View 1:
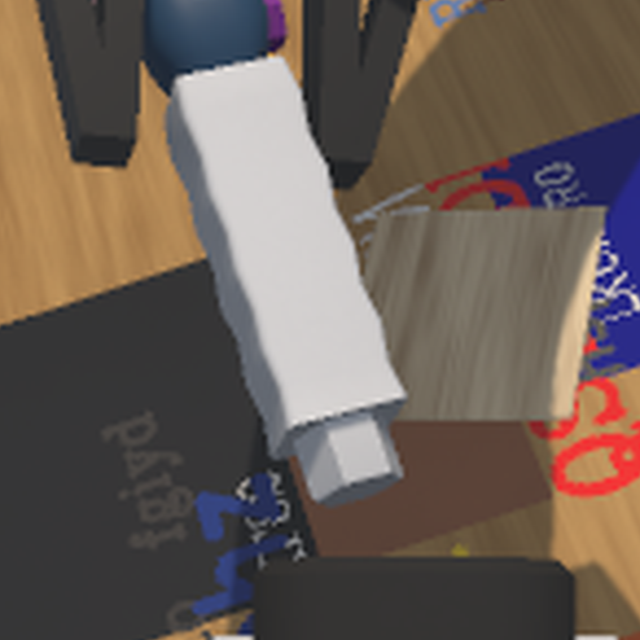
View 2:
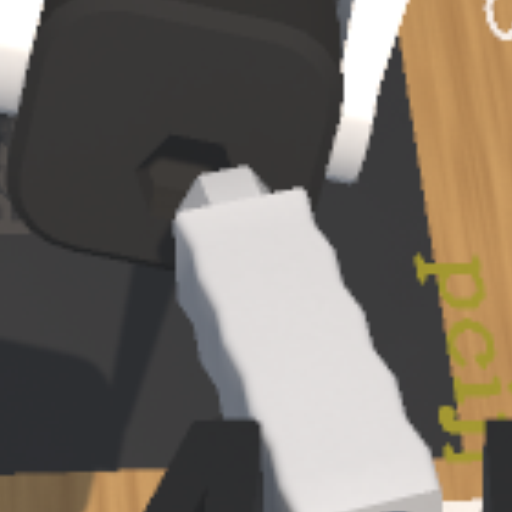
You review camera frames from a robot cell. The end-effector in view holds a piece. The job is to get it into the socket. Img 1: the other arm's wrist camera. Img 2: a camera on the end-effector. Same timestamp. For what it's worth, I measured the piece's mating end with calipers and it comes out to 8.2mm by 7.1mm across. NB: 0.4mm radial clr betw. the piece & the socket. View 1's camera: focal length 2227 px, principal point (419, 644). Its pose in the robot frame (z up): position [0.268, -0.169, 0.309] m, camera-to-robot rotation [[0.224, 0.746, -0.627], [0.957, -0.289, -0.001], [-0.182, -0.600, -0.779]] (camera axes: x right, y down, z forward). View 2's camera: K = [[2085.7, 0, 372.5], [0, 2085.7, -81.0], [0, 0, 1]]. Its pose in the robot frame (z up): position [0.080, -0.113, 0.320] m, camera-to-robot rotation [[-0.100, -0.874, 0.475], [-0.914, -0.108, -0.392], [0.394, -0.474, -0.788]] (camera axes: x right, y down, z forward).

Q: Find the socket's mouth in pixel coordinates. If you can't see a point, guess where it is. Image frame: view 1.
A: (393, 566)
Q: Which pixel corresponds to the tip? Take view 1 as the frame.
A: (359, 490)
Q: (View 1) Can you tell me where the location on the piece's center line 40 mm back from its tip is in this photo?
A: (212, 60)
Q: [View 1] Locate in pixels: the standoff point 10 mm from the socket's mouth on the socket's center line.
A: (393, 448)
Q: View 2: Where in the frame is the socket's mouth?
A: (187, 180)
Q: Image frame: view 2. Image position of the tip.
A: (223, 203)
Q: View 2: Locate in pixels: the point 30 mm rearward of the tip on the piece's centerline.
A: (337, 473)
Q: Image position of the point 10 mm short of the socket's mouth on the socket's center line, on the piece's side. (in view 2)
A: (181, 240)
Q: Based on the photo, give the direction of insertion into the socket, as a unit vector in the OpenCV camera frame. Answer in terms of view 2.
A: [-0.04, -0.35, 0.93]
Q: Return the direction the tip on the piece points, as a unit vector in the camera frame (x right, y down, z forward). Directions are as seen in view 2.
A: [-0.32, -0.51, 0.80]
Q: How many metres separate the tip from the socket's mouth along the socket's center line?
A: 0.0063 m
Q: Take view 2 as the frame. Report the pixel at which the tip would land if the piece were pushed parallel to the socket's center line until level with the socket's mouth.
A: (225, 166)
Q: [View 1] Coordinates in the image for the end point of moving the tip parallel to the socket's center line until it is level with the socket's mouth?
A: (359, 565)
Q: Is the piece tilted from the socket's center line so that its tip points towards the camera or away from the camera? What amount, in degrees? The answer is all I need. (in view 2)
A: towards, 10°
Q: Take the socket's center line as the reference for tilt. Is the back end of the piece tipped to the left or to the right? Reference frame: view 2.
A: right
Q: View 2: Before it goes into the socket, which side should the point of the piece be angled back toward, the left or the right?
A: It should be angled back toward the right.
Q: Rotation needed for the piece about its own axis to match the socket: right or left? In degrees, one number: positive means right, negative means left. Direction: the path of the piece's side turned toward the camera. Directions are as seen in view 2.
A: +15
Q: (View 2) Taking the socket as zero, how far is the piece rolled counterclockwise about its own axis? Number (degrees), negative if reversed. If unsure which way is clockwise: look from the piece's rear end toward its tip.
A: +15
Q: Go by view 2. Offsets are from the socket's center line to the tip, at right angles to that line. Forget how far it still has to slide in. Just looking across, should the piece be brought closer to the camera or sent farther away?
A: farther away
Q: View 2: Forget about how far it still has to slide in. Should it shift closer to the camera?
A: No
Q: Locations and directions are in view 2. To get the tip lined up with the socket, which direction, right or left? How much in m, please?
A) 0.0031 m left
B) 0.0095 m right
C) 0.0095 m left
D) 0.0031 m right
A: A
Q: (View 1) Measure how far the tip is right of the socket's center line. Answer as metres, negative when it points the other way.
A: -0.0029
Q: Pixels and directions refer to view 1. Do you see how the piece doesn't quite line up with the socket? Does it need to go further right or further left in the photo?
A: It needs to go further right.
